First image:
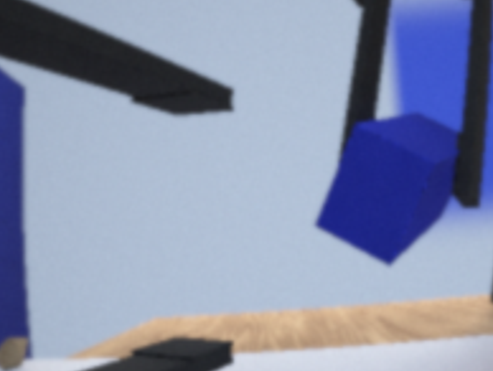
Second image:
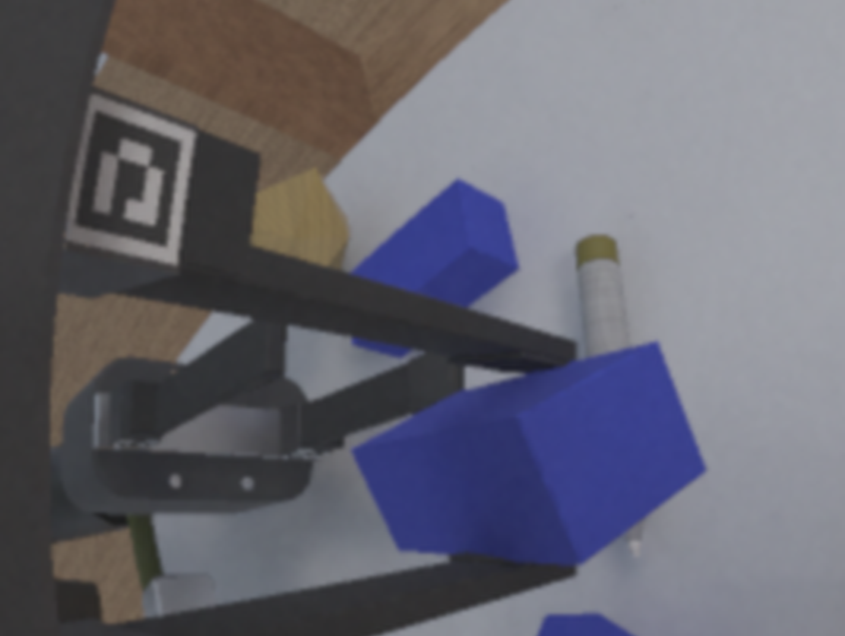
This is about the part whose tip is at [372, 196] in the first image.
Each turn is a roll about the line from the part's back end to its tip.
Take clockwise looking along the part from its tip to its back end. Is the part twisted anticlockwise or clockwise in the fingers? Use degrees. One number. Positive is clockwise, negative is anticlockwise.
26
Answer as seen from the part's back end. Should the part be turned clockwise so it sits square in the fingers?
Yes
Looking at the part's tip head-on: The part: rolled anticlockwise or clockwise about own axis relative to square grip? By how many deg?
Clockwise, 26°
